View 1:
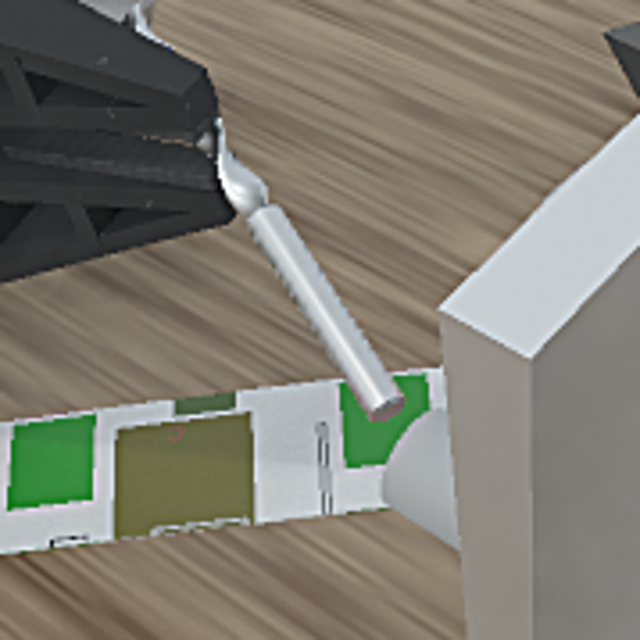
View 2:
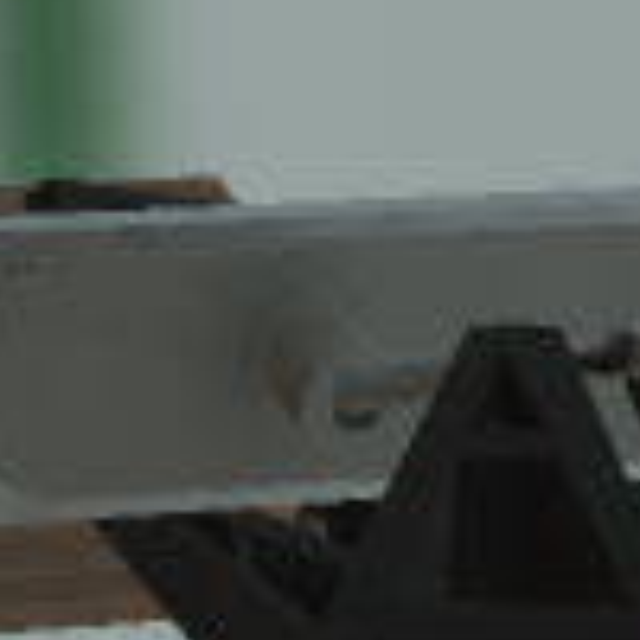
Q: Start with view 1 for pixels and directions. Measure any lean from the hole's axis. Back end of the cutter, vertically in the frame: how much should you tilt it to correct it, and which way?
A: 24°, down
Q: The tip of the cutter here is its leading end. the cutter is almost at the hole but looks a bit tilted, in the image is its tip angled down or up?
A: its tip is angled down.
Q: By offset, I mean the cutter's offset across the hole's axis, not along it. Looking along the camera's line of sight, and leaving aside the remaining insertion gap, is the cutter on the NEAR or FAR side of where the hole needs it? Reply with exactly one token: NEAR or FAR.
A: FAR
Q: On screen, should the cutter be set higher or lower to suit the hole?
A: lower
